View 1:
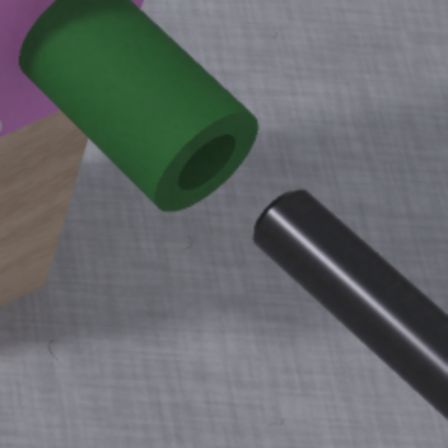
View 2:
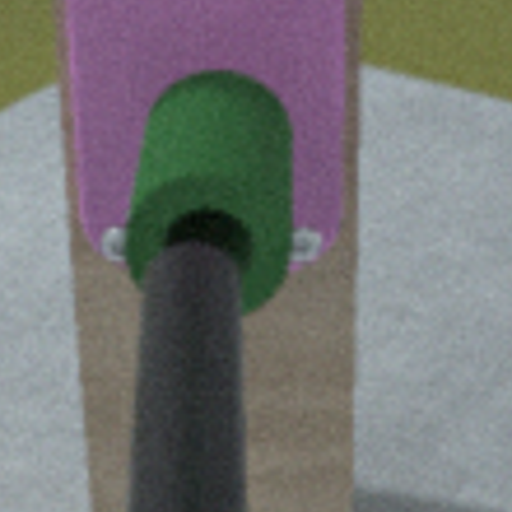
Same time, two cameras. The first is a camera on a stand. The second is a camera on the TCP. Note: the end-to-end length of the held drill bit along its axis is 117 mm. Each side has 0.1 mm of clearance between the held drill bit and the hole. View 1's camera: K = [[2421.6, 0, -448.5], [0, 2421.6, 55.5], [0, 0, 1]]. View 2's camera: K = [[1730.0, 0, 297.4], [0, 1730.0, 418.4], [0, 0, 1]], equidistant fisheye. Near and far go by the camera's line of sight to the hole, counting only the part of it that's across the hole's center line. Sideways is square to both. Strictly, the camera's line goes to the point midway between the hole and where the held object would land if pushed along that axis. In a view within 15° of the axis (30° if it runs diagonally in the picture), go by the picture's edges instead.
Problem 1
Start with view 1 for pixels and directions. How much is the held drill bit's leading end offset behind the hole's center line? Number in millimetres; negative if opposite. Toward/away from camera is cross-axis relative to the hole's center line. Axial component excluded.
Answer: -3.4
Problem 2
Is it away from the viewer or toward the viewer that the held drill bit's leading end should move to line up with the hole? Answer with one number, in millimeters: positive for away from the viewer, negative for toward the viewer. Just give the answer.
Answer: 3.4
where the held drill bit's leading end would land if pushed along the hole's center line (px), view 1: (208, 147)
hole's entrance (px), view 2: (207, 250)
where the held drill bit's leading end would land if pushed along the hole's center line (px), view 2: (199, 221)
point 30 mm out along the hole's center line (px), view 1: (349, 300)
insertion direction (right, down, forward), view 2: [0.00, -0.55, 0.84]
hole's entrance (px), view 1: (206, 162)
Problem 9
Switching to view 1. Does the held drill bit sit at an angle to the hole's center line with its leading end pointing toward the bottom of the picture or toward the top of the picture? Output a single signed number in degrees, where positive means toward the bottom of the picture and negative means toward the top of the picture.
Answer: 2
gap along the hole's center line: 14.4 mm
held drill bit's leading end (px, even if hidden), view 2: (192, 282)
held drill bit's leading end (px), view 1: (275, 212)
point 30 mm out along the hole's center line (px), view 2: (194, 389)
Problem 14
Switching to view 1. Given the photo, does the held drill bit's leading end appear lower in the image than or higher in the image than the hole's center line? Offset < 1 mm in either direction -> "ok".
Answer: higher
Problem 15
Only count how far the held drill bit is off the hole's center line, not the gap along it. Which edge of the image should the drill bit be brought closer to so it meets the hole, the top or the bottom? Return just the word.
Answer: bottom
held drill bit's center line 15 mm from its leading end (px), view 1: (352, 282)
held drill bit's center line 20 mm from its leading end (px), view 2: (189, 380)
